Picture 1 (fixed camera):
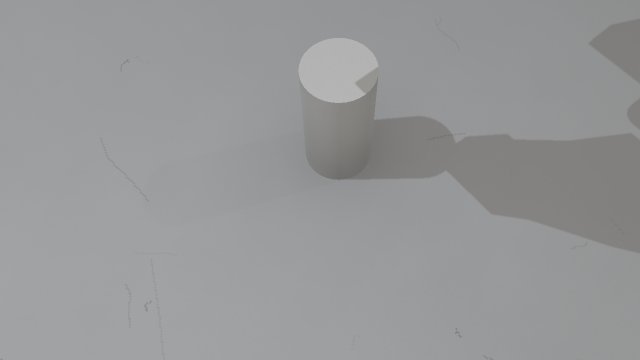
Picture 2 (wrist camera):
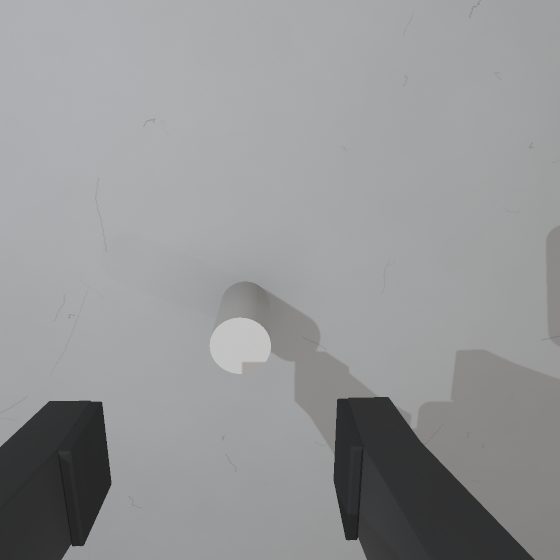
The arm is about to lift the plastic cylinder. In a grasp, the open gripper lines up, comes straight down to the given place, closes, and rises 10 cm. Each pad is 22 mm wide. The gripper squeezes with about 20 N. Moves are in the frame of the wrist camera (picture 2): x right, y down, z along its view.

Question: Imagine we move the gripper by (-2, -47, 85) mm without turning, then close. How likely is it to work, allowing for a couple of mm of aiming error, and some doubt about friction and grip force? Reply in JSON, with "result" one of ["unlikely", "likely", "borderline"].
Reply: {"result": "unlikely"}

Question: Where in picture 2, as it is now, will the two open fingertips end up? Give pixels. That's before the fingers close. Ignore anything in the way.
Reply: (179, 255) and (305, 255)

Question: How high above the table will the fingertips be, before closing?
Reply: 32 mm

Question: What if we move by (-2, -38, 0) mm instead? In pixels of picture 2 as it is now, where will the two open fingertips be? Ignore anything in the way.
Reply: (99, 274) and (326, 274)

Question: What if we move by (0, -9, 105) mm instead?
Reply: (193, 341) and (307, 340)

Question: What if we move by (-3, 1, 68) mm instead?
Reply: (168, 380) and (306, 379)

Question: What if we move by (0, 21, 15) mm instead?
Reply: (129, 503) and (328, 500)

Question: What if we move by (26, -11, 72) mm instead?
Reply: (245, 348) and (380, 347)

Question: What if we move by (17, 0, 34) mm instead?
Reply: (206, 403) and (377, 401)

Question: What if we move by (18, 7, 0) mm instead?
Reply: (188, 474) and (414, 470)
